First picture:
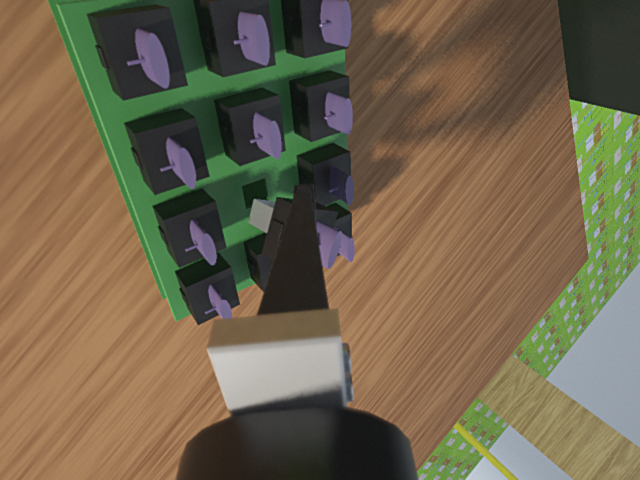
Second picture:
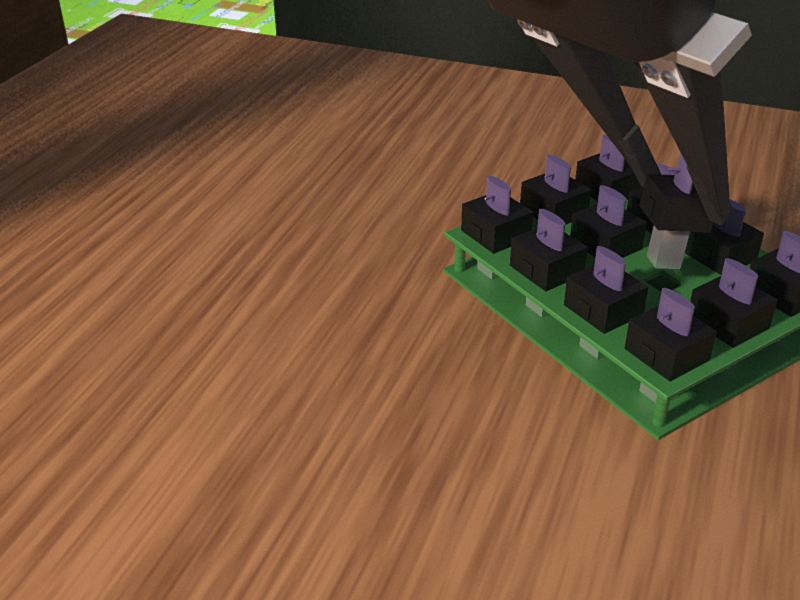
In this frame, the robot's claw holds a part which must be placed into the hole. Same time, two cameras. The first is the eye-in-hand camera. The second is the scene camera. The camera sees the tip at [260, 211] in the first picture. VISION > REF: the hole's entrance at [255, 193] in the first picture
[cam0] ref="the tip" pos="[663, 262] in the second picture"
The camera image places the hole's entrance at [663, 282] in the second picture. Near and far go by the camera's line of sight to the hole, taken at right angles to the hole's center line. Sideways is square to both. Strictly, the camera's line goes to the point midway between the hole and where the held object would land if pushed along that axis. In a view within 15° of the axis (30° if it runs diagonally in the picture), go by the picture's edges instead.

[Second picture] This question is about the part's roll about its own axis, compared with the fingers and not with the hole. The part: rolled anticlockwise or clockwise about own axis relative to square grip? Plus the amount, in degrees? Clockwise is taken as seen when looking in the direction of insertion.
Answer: Clockwise, 29 degrees

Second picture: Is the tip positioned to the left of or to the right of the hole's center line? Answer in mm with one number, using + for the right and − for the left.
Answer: -1.5

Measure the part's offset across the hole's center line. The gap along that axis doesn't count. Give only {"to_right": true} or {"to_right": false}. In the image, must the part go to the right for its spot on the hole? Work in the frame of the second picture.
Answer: {"to_right": true}

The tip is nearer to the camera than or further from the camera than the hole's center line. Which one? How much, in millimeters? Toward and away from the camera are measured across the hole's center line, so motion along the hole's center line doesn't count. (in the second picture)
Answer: Nearer, 4.9 mm

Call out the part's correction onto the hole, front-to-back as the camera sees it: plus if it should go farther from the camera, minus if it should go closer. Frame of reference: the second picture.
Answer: +4.9 mm

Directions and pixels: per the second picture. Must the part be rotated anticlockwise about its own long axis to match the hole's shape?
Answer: Yes

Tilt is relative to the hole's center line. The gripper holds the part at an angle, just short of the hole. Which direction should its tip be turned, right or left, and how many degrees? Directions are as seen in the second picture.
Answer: Right, 3 degrees

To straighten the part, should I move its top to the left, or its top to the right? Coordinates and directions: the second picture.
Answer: Top to the left

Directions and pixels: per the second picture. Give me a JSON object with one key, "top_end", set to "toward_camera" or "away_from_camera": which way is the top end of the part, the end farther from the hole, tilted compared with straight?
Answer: {"top_end": "away_from_camera"}

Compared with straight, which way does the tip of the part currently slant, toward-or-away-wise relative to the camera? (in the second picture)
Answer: Toward the camera
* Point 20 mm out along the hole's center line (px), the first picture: [276, 210]
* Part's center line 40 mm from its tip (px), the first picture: [321, 243]
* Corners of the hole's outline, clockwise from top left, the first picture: [241, 186], [265, 177], [268, 200], [246, 209]
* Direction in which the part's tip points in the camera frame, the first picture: [-0.68, -0.35, 0.64]
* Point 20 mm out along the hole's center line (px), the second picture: [670, 242]
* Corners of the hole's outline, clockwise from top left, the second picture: [642, 279], [662, 270], [684, 284], [663, 294]
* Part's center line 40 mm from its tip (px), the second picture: [685, 173]
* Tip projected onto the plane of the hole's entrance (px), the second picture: [658, 287]
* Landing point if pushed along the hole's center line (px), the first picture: [247, 200]

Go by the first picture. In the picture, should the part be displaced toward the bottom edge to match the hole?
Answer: No

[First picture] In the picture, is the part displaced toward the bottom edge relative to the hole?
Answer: Yes
